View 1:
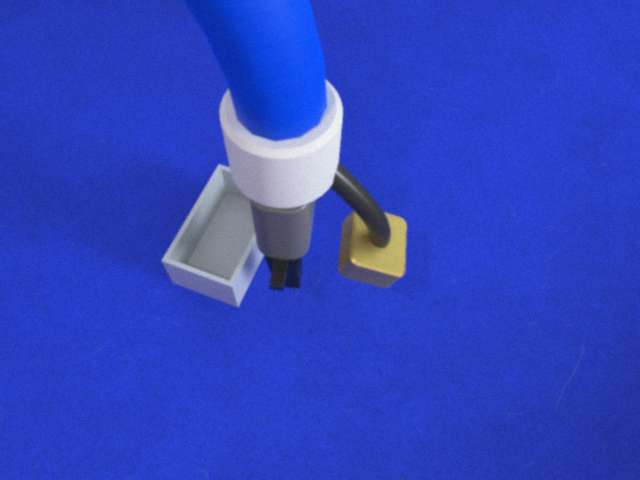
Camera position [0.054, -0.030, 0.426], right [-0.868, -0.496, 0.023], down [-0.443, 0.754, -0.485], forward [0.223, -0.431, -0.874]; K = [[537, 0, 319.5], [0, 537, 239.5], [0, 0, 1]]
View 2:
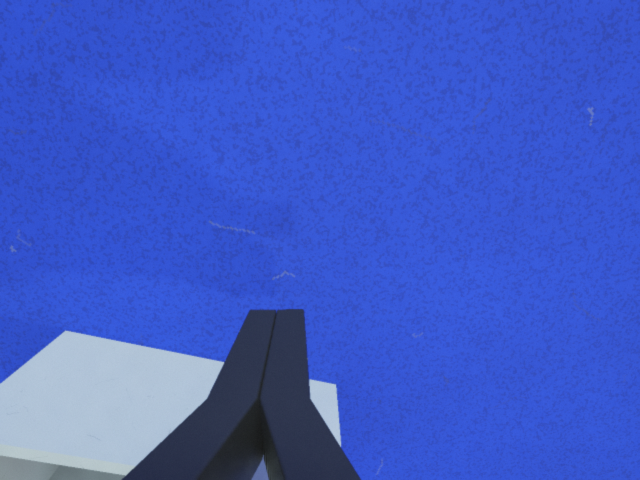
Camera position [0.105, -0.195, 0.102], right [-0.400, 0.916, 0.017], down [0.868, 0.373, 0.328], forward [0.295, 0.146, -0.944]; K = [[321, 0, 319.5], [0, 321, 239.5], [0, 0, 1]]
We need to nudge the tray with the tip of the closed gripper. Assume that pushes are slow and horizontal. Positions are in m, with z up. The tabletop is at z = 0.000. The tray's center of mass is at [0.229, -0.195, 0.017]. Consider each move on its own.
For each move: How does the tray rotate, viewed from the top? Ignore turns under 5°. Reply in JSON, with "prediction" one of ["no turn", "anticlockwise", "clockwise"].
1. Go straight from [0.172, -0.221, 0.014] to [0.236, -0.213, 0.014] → {"prediction": "anticlockwise"}
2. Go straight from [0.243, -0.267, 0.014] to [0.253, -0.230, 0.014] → {"prediction": "anticlockwise"}
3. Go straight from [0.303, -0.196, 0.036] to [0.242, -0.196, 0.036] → {"prediction": "no turn"}
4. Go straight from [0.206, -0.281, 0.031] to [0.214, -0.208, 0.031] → {"prediction": "clockwise"}
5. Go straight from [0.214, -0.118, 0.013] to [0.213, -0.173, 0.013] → {"prediction": "anticlockwise"}
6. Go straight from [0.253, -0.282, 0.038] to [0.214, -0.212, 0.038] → {"prediction": "clockwise"}
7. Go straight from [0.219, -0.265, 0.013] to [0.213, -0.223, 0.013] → {"prediction": "clockwise"}
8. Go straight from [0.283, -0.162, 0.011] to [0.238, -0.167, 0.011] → {"prediction": "anticlockwise"}
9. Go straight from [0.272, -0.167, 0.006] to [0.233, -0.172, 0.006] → {"prediction": "anticlockwise"}
